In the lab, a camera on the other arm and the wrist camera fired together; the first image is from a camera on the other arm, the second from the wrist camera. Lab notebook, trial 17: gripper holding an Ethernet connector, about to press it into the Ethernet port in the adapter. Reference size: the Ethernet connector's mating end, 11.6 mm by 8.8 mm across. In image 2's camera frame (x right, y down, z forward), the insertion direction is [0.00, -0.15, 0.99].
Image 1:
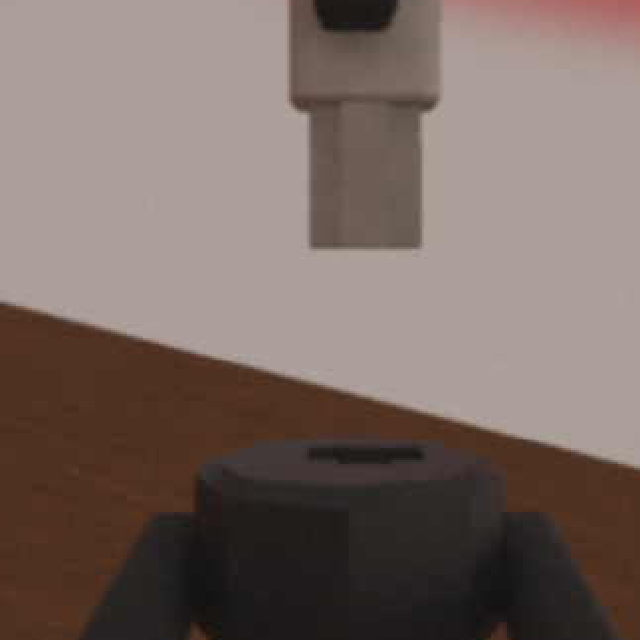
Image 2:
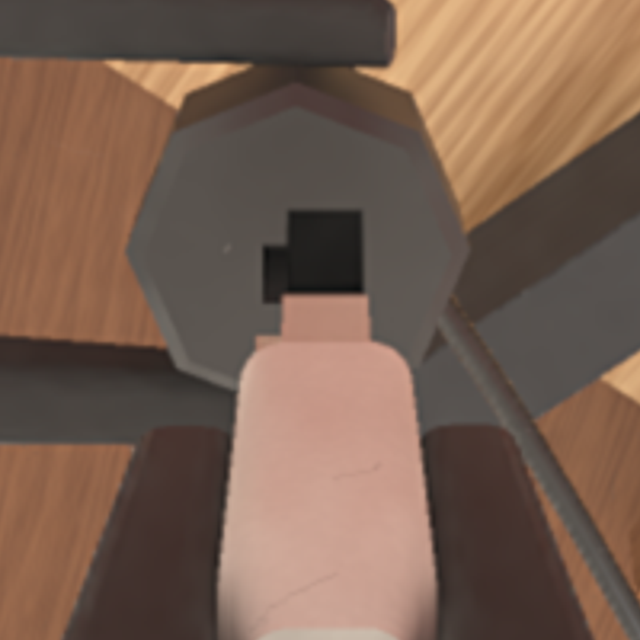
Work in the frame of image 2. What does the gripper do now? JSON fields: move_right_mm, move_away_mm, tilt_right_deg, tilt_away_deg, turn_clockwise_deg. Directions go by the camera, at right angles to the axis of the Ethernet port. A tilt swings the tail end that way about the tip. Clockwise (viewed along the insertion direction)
{"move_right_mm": 0.0, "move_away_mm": 0.0, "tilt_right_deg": 0, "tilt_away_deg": 0, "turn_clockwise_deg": 0}
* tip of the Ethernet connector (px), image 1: [364, 248]
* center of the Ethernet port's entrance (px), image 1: [364, 453]
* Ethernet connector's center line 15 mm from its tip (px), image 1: [364, 107]
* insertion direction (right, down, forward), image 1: [0.00, 1.00, -0.02]
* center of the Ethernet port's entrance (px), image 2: [325, 274]
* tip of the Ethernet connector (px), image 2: [326, 364]
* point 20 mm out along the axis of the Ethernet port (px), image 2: [326, 356]
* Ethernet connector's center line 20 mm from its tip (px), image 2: [326, 473]
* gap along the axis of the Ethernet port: 22 mm
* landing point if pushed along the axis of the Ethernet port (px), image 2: [325, 274]
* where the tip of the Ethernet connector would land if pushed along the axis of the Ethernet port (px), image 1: [364, 453]
